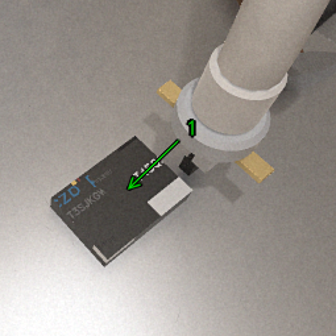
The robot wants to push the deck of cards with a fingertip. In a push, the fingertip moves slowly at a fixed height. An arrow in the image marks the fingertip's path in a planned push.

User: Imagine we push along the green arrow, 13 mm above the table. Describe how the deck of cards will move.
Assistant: It slides along with almost no turn.
